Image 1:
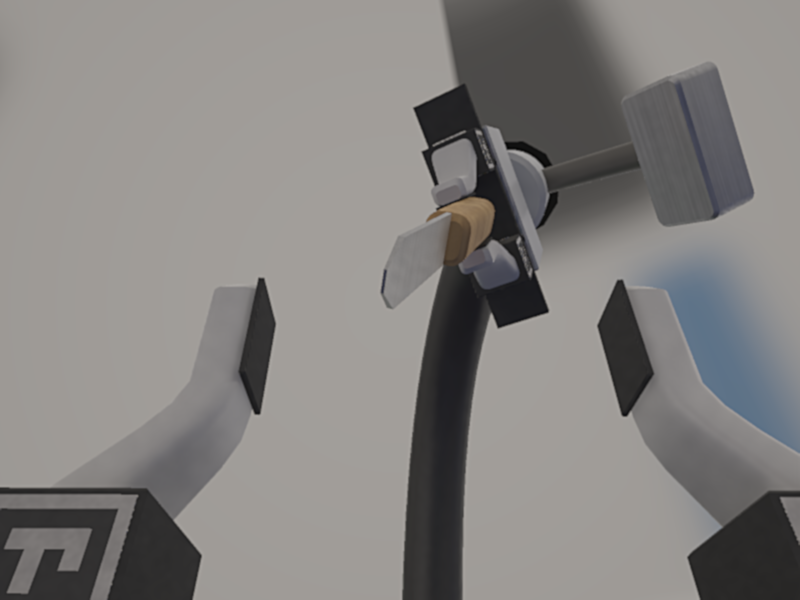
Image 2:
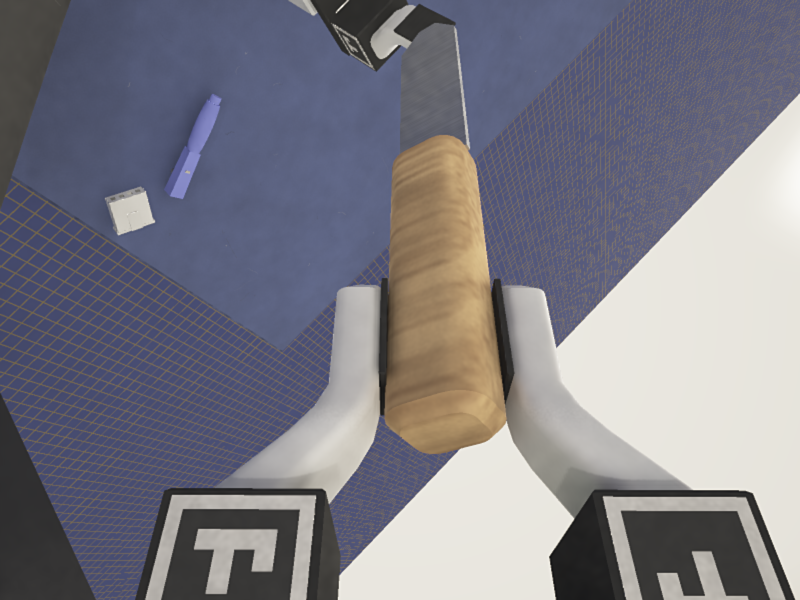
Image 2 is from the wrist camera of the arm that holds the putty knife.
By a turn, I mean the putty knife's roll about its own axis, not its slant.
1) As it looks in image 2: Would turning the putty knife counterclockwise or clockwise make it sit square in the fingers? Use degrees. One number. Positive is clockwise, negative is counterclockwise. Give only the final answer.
31.8
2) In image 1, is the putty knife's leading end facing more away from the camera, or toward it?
toward
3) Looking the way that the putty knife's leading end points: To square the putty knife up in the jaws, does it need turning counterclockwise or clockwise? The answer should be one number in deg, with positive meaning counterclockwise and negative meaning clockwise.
-31.8
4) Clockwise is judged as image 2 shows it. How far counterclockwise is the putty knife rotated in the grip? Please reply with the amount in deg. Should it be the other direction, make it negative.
31.8
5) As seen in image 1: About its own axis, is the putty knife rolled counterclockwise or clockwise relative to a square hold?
clockwise
